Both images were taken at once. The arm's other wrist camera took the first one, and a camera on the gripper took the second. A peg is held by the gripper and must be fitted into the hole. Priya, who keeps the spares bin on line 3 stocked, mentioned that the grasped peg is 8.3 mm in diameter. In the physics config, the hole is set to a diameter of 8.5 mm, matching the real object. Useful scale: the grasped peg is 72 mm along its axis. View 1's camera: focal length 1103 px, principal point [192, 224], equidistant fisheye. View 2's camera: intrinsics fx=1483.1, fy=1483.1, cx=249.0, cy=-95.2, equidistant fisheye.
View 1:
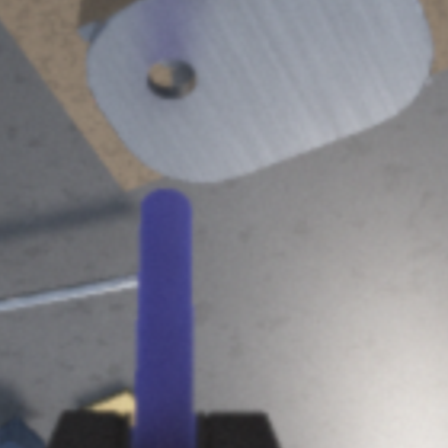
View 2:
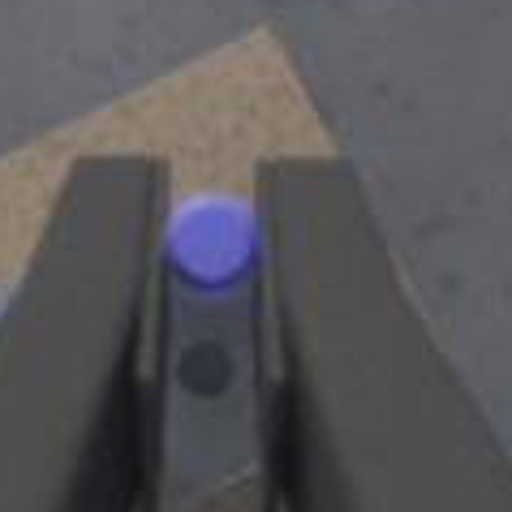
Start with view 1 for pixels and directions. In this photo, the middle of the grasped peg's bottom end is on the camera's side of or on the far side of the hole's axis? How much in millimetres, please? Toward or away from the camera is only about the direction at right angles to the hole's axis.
Far side, 13.8 mm
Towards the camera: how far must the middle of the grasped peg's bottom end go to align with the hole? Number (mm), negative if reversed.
13.8
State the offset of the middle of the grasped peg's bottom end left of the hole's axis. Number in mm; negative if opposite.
0.8
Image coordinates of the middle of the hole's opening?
[171, 79]
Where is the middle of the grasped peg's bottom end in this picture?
[166, 203]
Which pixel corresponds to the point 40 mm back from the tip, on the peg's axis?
[164, 398]
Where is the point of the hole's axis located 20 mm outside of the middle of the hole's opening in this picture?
[171, 156]
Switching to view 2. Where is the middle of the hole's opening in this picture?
[205, 370]
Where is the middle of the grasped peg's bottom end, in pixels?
[211, 272]
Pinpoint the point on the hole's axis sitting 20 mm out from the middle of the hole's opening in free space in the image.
[204, 375]
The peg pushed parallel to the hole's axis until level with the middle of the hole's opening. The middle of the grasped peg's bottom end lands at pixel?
[211, 276]
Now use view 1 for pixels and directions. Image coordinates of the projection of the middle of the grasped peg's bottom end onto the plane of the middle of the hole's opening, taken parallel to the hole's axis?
[166, 143]
